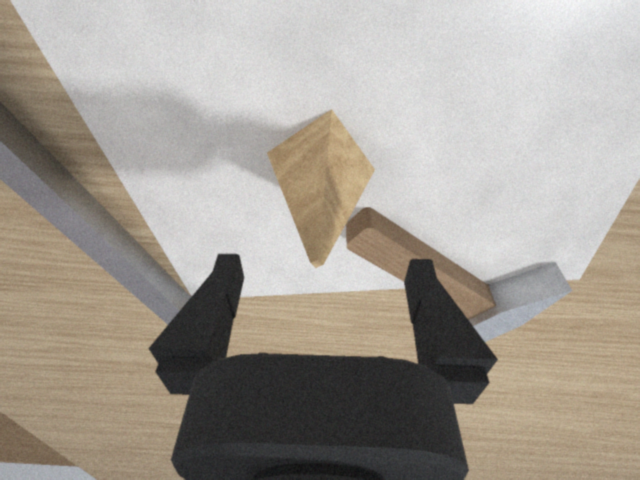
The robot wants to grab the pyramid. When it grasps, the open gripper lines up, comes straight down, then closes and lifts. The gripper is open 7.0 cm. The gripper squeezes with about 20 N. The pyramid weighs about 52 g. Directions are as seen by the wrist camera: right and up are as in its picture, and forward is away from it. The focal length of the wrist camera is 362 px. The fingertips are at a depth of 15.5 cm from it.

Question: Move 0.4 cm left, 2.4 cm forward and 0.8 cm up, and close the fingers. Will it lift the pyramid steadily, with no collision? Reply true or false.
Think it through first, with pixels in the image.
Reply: Open fingertips: (245, 246) and (387, 250)
Their height above the table: 8.1 cm
Way in: clear.
The fingers overlap it by 0.9 cm from their tips.
Width at the pads: 1.2 cm
Once gripped, the pads press on it about 20° from head-on.
Weight: about 52 g
Center of mass: (320, 183), 0.0 cm horizontally from the middle of where it's gripped
The pads can hold that.
Answer: true
